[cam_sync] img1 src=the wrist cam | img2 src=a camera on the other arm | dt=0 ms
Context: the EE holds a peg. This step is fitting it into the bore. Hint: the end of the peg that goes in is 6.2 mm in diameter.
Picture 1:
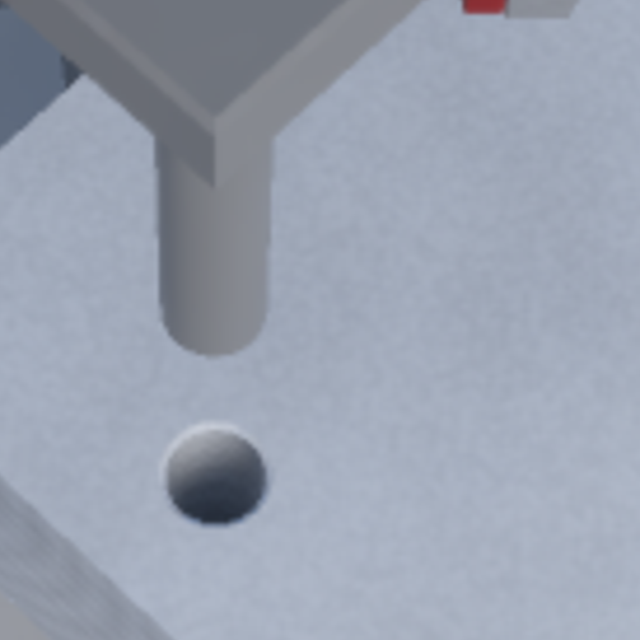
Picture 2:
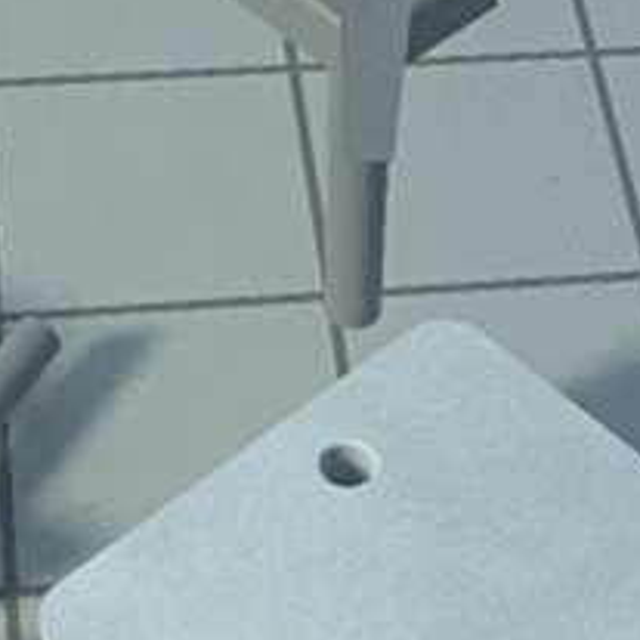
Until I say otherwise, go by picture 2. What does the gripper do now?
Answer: It's lined up and straight, so push it straight in.
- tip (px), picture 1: (213, 307)
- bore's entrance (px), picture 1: (215, 474)
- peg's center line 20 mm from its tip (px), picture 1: (213, 147)
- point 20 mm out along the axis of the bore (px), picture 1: (215, 348)
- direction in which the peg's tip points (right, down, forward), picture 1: [-0.02, 0.34, 0.94]
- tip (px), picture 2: (352, 308)
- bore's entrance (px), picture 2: (347, 463)
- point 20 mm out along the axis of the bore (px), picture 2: (351, 346)
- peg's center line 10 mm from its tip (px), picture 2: (354, 239)
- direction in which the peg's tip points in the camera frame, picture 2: [-0.07, 0.50, 0.86]
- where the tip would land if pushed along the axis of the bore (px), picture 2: (347, 462)
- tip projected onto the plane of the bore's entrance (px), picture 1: (213, 475)
